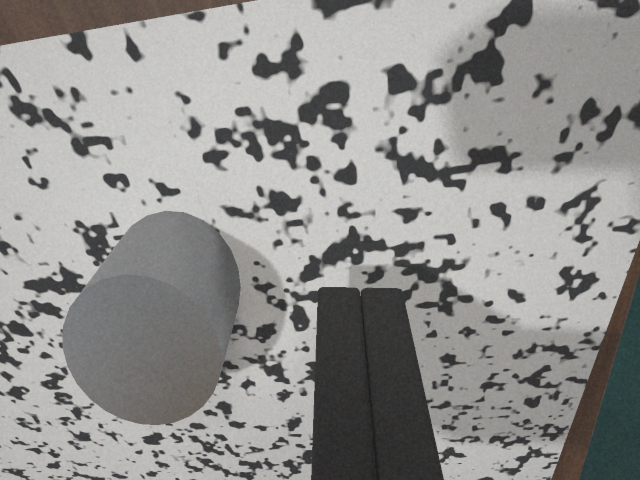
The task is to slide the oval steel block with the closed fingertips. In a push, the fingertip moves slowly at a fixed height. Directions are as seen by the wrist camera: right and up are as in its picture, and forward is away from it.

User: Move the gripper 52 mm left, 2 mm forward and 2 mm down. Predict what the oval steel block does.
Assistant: It slides, and turns counterclockwise by about 10° (seen from above).

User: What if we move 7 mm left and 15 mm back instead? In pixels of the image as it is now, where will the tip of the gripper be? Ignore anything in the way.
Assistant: (337, 314)
